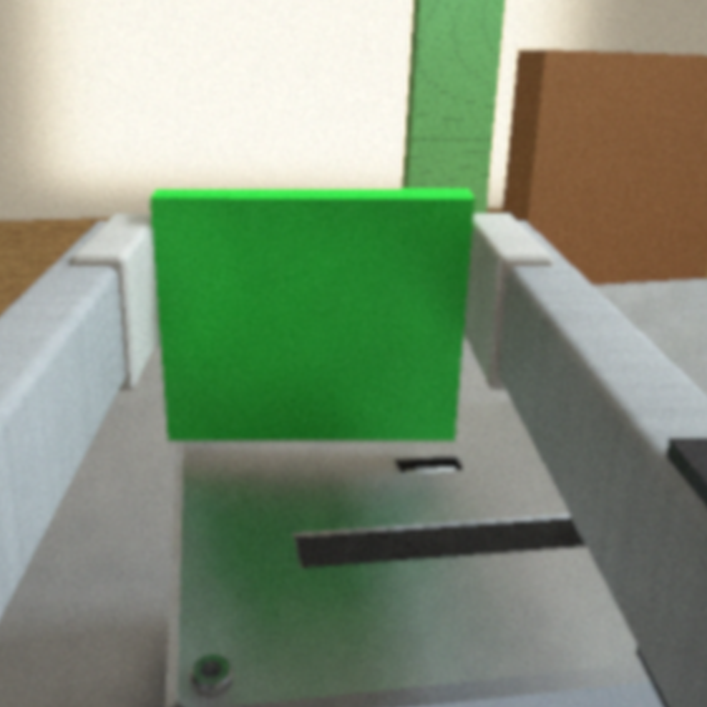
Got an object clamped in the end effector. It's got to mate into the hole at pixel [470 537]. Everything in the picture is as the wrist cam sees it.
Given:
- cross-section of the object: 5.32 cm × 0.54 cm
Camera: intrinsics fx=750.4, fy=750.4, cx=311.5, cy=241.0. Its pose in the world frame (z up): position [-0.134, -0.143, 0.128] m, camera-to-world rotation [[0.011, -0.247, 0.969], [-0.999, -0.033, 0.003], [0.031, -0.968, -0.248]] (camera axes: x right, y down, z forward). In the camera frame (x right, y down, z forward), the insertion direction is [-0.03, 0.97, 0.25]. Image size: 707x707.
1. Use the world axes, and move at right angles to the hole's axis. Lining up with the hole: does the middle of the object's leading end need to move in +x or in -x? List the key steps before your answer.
Move right ≈ 28.4 mm, along [-0.12, -0.99, 0.00]
Move away from the camera ≈ -19.6 mm, along [0.99, -0.12, 0.00]
x: 28.4 × -0.12 + -19.6 × 0.99 = -22.8 mm
Answer: -x
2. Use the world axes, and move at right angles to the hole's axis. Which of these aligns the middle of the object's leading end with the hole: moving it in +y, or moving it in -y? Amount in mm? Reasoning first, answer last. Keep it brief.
Move right ≈ 28.4 mm, along [-0.12, -0.99, 0.00]
Move away from the camera ≈ -19.6 mm, along [0.99, -0.12, 0.00]
y: 28.4 × -0.99 + -19.6 × -0.12 = -25.8 mm
Answer: -y, 25.8 mm
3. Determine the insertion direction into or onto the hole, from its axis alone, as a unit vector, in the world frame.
[0.00, 0.00, -1.00]
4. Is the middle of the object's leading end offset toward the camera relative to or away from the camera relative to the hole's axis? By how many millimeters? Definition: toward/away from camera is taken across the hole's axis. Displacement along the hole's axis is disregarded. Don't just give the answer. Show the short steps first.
Bottom at (311, 433), hole at (470, 537)
Gap along the axis ≈ 5.1 mm
Pushed straight in, it lands at (310, 457)
Its miss has a component of 63.3 px away from the camera
Scale that way ≈ 3.24 px/mm
Offset = 63.3 / 3.24 = 19.5 mm
Answer: Away, 19.5 mm
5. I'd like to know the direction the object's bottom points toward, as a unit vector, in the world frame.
[0.10, -0.03, -0.99]
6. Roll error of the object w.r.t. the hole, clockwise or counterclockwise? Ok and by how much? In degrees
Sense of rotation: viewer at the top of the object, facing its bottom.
Clockwise, 9°
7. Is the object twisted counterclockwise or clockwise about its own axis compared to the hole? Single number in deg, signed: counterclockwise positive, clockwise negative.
-9
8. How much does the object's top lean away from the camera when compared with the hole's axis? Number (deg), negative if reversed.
-6
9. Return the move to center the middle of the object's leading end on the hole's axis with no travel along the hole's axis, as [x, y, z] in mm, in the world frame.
[-22.7, -25.9, 0.0]
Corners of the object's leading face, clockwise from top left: (172, 425), (450, 425), (455, 442), (167, 441)
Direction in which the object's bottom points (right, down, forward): [0.00, 0.94, 0.34]
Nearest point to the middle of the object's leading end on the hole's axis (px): (472, 510)
